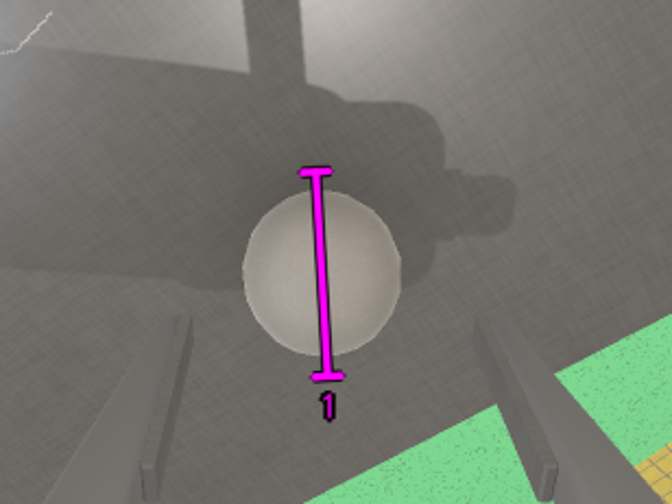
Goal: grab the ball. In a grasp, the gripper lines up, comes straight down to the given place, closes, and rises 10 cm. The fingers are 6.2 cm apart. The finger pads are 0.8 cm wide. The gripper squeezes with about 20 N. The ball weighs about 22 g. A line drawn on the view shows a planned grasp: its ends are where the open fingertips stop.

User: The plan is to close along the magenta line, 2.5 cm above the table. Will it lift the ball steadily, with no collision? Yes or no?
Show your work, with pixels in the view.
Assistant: Open fingertips: [315, 171] and [327, 376]
Way in: clear.
The fingers overlap it by 1.7 cm from their tips.
Width at the pads: 3.9 cm
Once gripped, the pads press on it about 10° from head-on.
Weight: about 22 g
Center of mass: [321, 270], 0.0 cm horizontally from the middle of where it's gripped
The pads can hold that.
Answer: Yes
